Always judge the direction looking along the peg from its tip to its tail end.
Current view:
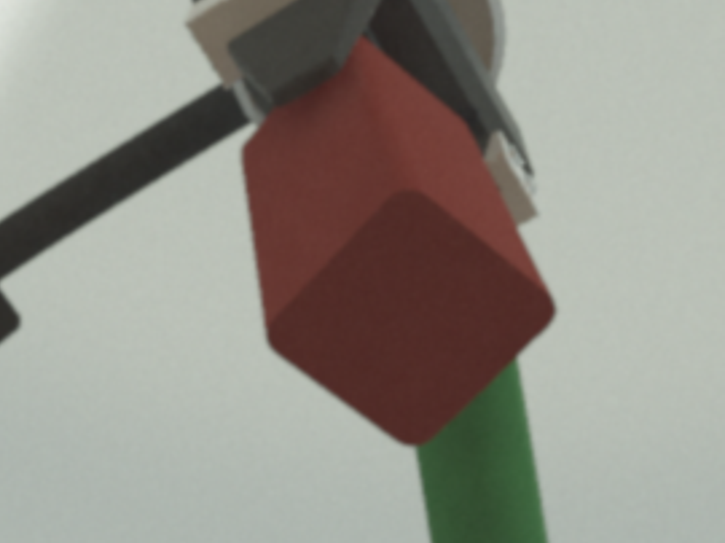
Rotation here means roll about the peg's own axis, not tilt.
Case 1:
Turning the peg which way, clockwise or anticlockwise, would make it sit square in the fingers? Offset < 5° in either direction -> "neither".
Clockwise
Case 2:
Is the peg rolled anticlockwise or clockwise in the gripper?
Anticlockwise
